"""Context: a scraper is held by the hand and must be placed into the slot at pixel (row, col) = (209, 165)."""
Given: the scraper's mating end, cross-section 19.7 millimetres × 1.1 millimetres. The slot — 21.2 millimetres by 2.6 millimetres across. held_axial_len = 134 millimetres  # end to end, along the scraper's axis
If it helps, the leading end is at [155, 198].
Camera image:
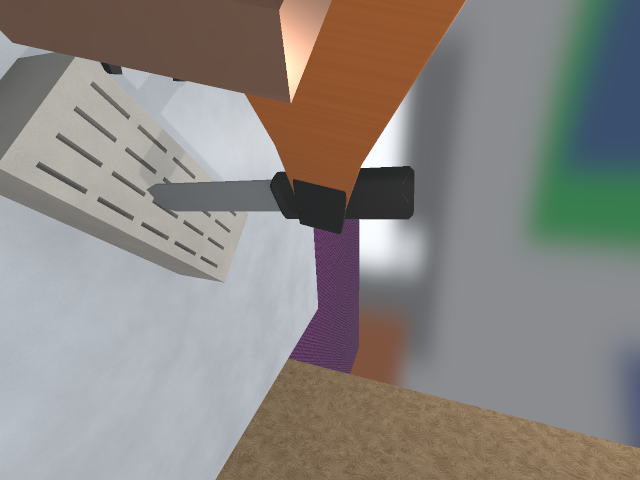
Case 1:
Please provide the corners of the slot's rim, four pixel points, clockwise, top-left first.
[153, 198], [178, 215], [176, 219], [151, 202]
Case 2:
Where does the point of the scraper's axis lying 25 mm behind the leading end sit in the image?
[193, 197]
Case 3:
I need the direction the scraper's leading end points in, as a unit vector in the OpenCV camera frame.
[-0.96, -0.03, 0.29]
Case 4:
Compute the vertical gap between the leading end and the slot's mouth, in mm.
12.0
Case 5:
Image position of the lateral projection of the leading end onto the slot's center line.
[181, 210]
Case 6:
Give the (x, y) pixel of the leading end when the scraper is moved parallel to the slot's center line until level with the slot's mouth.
[138, 197]
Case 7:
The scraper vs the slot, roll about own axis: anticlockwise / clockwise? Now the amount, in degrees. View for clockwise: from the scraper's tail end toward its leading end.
14° clockwise
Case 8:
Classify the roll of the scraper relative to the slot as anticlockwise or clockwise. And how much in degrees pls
14° clockwise
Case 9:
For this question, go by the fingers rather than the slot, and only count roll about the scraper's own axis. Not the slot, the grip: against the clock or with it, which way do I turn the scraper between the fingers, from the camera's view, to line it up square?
against
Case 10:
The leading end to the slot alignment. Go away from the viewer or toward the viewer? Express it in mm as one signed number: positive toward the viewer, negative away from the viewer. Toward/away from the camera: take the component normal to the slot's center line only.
-18.6
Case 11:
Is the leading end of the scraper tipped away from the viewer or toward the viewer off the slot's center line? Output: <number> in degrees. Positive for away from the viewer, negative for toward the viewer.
-2
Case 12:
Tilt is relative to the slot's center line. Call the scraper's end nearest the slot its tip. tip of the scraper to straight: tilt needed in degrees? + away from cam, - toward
+2°
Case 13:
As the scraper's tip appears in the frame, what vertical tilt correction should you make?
Tip tilted up
